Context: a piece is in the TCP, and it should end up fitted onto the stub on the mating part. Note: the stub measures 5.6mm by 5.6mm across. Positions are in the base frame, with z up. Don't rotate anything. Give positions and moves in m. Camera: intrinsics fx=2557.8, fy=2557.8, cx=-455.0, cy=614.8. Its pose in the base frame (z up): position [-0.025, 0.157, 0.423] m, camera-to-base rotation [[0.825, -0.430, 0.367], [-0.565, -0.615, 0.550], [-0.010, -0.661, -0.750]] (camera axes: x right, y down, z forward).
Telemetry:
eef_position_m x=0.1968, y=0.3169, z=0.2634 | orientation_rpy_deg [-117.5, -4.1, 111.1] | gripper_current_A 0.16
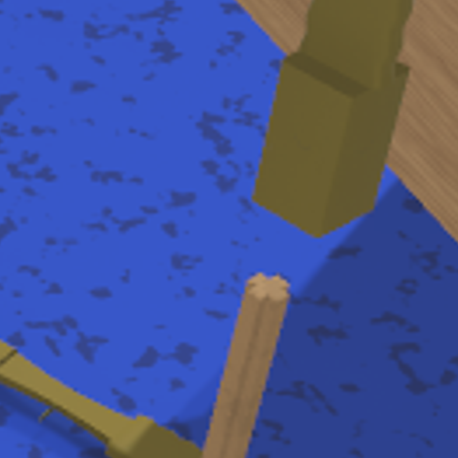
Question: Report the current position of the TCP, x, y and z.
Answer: x=0.1968, y=0.3169, z=0.2634
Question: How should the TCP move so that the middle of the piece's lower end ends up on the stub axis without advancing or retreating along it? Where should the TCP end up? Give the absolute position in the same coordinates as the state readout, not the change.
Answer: x=0.2041, y=0.3253, z=0.2634
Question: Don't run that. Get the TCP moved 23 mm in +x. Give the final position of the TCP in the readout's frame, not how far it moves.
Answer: x=0.2198, y=0.3169, z=0.2634
